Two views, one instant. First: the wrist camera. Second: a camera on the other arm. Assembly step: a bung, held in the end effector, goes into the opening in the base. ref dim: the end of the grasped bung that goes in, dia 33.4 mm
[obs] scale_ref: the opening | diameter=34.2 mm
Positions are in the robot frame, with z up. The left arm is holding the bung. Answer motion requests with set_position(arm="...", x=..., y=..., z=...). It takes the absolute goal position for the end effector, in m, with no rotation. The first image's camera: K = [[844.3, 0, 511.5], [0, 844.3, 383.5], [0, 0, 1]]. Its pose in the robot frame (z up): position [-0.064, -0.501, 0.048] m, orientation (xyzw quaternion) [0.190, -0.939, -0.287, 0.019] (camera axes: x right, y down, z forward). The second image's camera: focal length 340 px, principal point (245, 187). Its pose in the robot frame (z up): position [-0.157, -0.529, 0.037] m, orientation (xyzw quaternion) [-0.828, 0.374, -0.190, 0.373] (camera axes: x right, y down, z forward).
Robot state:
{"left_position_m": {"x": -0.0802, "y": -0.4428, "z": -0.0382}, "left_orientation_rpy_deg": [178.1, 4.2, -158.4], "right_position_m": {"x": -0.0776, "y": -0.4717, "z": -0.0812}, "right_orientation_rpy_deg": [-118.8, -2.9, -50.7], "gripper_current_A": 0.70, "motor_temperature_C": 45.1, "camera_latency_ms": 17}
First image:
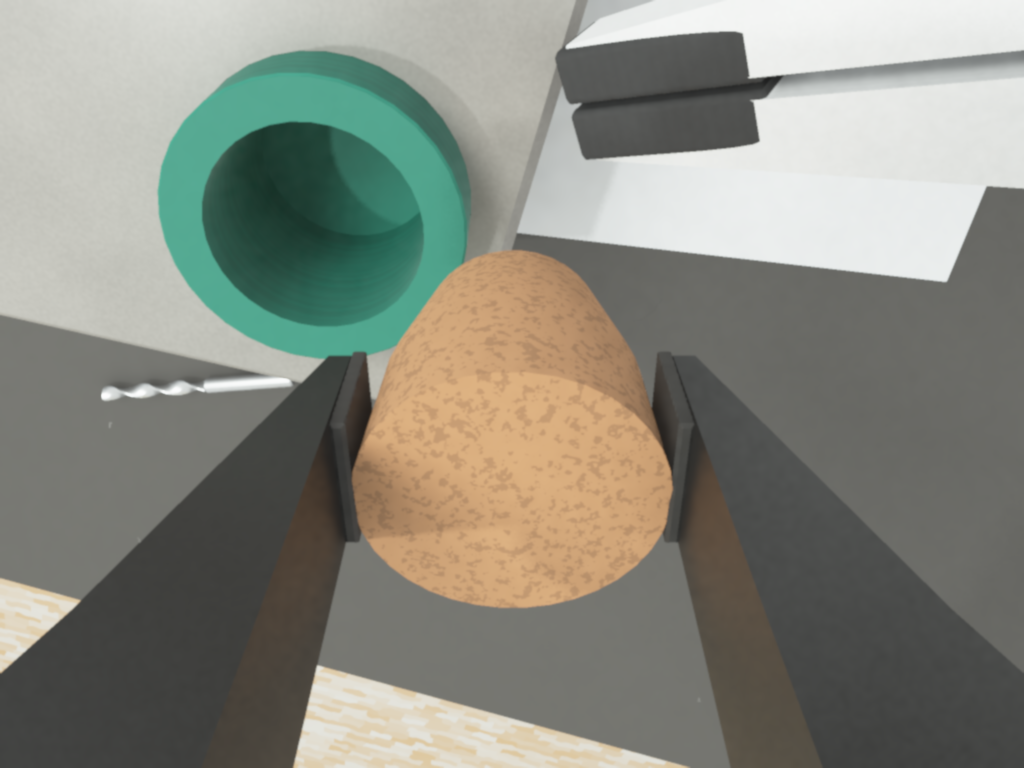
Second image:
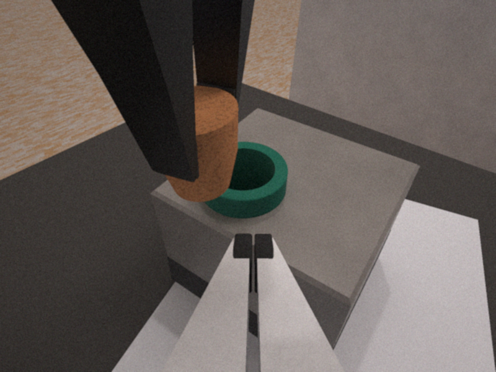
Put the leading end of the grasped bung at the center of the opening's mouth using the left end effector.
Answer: set_position(arm="left", x=-0.0473, y=-0.4390, z=-0.0510)
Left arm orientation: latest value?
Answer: [178.1, 4.2, -158.4]
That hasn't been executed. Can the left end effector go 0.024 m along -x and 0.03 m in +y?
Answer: set_position(arm="left", x=-0.1042, y=-0.4128, z=-0.0382)
